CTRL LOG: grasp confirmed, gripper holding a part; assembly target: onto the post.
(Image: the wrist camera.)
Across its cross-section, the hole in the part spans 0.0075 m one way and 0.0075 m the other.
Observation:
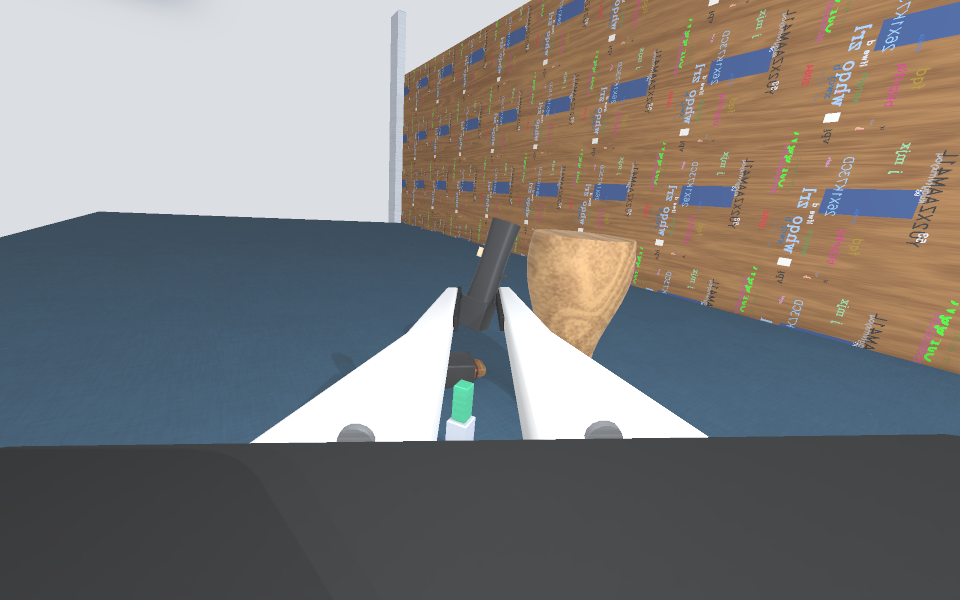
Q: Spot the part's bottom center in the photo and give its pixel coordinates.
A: x=471, y=325
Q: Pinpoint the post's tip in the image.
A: x=464, y=384
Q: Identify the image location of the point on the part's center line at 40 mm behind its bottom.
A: x=503, y=231
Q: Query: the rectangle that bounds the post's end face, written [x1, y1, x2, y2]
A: [455, 379, 473, 388]
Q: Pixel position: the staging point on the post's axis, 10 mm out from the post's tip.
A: x=465, y=364
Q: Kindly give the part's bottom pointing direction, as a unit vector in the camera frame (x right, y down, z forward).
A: [-0.32, 0.94, 0.14]
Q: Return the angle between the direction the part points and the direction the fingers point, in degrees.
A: 100°
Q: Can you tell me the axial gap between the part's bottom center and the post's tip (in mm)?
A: 32.1 mm
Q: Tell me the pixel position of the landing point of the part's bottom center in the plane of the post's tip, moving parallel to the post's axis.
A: x=465, y=394
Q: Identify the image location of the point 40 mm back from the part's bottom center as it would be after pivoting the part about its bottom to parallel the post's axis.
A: x=479, y=226
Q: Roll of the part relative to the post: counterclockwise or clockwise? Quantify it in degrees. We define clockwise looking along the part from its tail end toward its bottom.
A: Counterclockwise, 1°
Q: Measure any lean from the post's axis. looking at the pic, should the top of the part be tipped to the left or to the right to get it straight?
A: left
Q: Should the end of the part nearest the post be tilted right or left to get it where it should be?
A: right
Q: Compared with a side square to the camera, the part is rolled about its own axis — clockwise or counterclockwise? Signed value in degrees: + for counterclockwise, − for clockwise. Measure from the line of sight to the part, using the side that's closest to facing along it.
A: -20
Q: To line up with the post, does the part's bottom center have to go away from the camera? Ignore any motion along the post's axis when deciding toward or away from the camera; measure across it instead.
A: Yes
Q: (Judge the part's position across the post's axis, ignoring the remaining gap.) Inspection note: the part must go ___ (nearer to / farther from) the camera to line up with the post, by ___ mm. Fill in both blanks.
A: Farther from, 8.8 mm
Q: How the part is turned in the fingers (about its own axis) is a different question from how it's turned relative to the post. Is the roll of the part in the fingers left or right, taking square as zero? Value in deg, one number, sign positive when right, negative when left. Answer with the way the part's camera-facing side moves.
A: -23
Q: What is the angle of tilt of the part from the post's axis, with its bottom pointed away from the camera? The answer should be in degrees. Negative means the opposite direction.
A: -7
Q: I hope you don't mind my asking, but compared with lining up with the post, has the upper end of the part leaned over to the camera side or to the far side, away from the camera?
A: Far side
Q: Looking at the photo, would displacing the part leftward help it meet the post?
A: Yes
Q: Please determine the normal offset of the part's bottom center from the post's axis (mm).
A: 8.9 mm
